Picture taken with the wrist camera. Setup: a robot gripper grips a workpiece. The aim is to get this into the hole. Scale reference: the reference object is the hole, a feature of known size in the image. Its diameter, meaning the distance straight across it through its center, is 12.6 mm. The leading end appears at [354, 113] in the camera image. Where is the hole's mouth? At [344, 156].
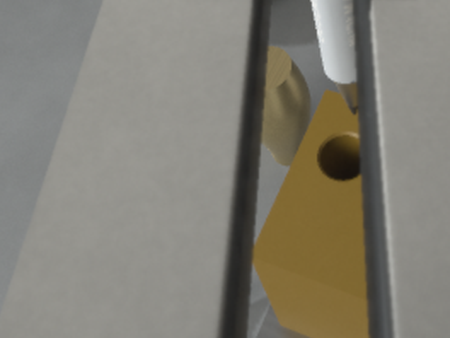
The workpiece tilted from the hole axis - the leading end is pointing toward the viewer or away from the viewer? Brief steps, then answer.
If it were straight, the workpiece would be seen about 32° from end-on
It's seen about 34° from end-on
Its top leans 34 - 32 = 2° away from the viewer, so its leading end points toward the viewer
=> Toward
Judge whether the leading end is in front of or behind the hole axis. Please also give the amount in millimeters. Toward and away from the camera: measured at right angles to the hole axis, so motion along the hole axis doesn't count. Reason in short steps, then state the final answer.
Leading end at [354, 113], hole at [344, 156]
Gap along the axis ≈ 14.4 mm
Pushed straight in, it lands at [359, 143]
Its miss has a component of 9.8 px away from the viewer
Scale that way ≈ 3.56 px/mm
Offset = 9.8 / 3.56 = 2.8 mm
=> Behind, 2.8 mm
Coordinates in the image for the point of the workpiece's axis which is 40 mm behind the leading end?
[337, 3]
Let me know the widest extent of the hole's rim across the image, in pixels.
50 px
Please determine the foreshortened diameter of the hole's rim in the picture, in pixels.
45 px
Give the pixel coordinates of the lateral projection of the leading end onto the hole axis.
[338, 126]
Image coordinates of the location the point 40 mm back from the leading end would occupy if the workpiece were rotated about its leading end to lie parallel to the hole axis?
[337, 9]
